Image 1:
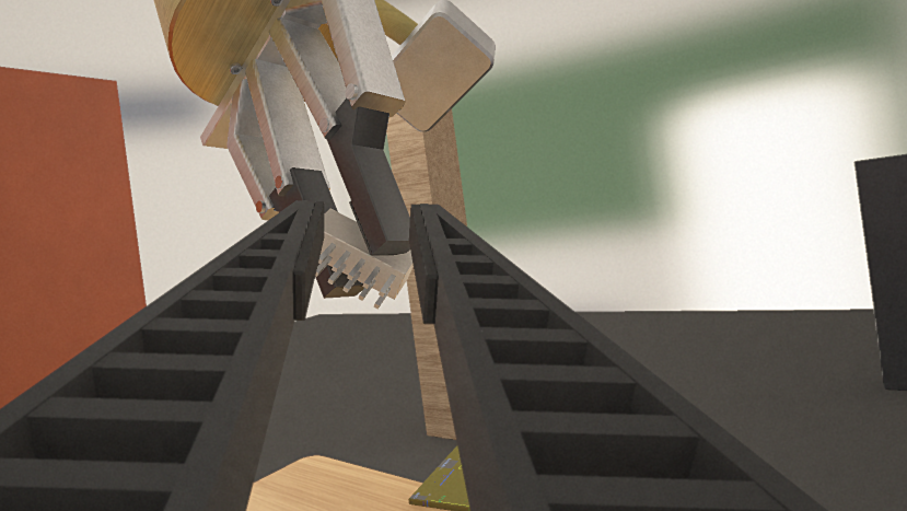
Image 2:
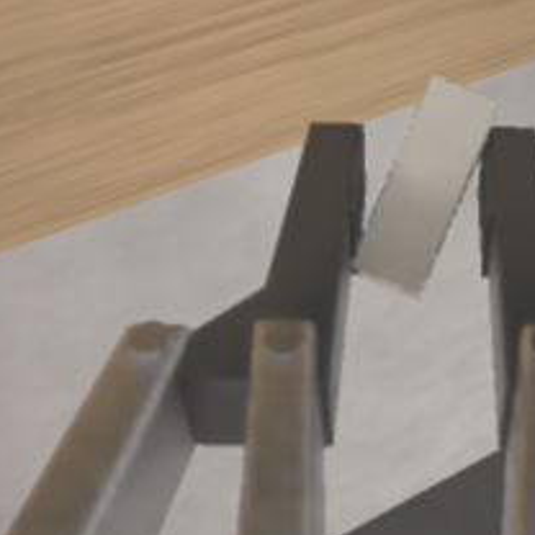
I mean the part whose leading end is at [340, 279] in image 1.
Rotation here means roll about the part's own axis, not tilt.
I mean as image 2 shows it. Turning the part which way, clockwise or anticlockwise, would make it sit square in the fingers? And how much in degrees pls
21° anticlockwise
